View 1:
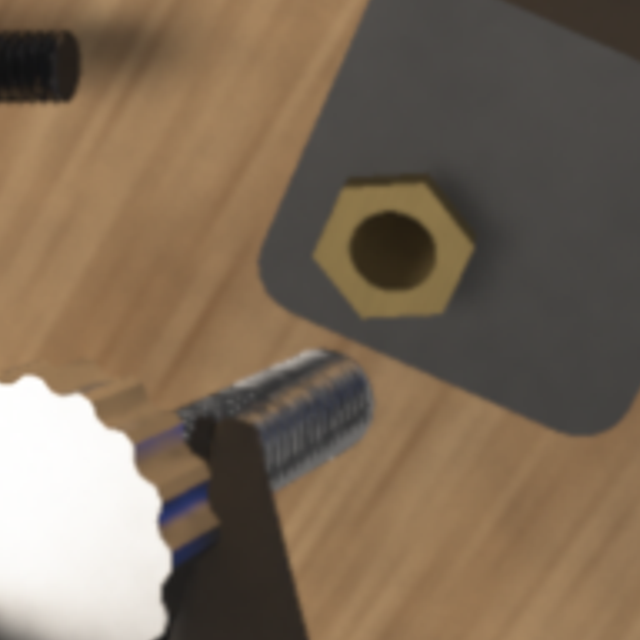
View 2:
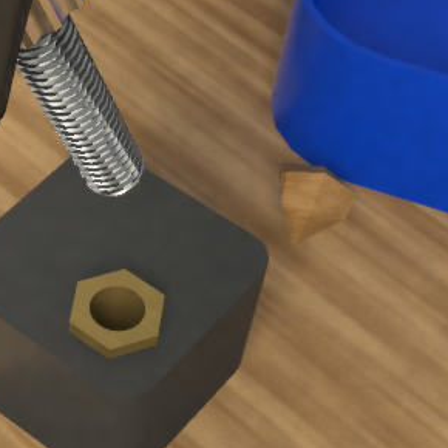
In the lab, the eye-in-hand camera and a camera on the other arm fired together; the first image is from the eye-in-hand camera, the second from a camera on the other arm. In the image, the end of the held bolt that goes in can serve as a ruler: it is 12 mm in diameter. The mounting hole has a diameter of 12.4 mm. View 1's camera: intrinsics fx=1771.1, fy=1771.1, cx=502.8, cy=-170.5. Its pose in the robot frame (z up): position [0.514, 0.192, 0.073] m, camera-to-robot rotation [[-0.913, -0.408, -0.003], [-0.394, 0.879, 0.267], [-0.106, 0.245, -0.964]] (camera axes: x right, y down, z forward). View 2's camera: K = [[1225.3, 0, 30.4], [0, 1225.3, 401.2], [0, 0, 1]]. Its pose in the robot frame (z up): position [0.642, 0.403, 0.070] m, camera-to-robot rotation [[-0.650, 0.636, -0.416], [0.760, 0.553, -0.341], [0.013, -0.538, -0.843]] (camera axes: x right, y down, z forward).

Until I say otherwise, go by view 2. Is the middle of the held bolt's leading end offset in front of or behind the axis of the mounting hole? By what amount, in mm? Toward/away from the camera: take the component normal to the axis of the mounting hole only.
Behind, 0.4 mm
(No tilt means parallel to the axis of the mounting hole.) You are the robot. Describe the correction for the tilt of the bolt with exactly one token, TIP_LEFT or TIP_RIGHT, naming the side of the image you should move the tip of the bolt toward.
TIP_LEFT
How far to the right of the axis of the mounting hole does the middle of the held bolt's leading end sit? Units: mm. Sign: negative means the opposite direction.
-3.4
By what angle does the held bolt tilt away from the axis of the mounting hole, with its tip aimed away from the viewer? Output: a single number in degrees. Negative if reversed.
+10
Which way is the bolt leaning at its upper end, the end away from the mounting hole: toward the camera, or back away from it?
Toward the camera
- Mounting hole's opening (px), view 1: [392, 251]
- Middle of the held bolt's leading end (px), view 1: [328, 400]
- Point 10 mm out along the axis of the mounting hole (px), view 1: [380, 287]
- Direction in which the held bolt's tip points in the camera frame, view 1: [0.32, 0.10, 0.94]
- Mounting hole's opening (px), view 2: [117, 308]
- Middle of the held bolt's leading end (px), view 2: [115, 172]
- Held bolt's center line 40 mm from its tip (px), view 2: [41, 37]
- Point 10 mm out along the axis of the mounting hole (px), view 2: [120, 280]
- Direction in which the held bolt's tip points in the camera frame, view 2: [0.37, 0.40, 0.84]
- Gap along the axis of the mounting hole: 42.4 mm
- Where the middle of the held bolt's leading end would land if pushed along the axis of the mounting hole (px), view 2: [102, 305]
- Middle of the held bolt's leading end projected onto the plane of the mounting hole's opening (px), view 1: [390, 229]
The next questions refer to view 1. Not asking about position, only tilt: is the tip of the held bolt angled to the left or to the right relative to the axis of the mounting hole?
Right
